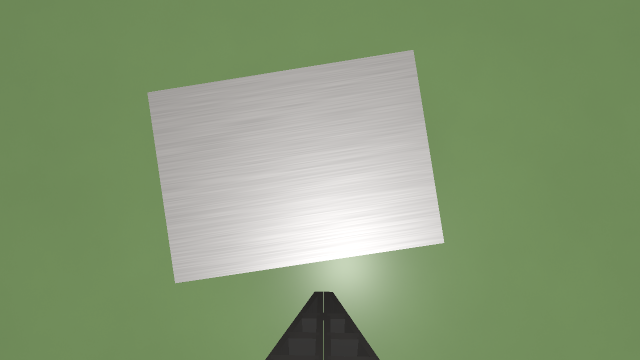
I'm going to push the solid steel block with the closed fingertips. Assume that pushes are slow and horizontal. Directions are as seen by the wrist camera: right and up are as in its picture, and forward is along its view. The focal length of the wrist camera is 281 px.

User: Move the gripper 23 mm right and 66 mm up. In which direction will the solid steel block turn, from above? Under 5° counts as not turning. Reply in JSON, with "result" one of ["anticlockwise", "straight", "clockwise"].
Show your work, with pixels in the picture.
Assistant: The push goes from (323, 298) to (370, 160).
In the picture, it goes mostly up.
The center of mass is at (301, 170).
The push's line passes right of the center of mass.
Pushing up, right of the center of mass, turns it counterclockwise.
Answer: {"result": "anticlockwise"}

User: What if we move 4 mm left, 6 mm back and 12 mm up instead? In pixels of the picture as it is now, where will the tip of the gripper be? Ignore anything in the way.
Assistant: (315, 277)

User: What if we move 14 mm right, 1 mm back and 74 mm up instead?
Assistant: (354, 144)

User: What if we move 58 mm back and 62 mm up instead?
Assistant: (326, 163)
